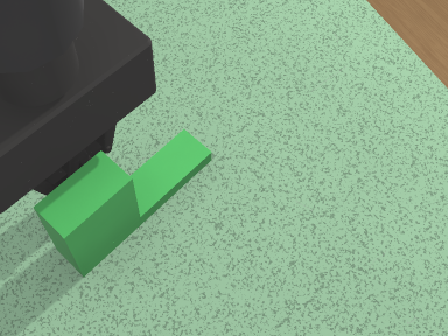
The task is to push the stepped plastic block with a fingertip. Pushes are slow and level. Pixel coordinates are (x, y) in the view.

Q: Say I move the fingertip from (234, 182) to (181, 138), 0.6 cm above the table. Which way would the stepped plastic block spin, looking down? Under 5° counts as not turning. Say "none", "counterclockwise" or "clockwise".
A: counterclockwise

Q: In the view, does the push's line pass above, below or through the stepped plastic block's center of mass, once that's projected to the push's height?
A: Above it

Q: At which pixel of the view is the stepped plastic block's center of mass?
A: (106, 207)

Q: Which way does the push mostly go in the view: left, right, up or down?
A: left
